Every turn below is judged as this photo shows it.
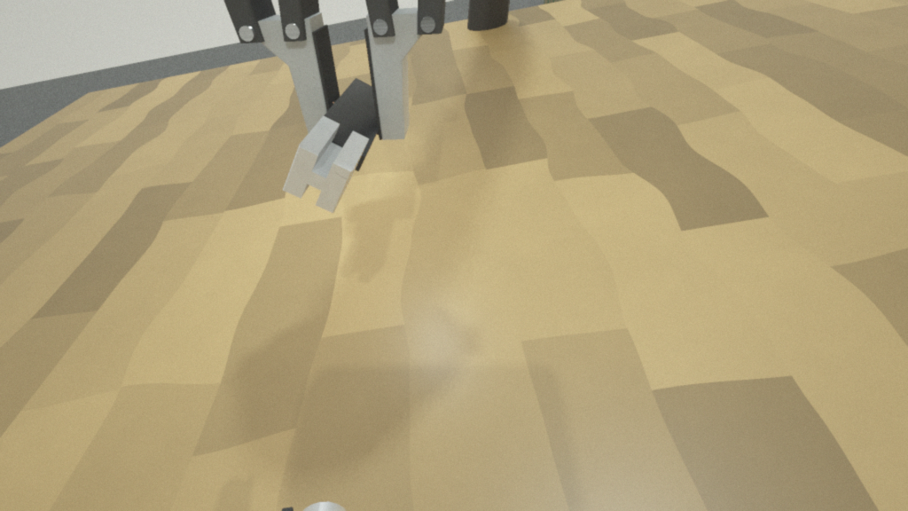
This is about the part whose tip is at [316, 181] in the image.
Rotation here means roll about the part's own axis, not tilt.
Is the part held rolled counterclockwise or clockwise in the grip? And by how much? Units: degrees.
Clockwise, 31°
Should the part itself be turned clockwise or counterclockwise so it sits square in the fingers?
Counterclockwise
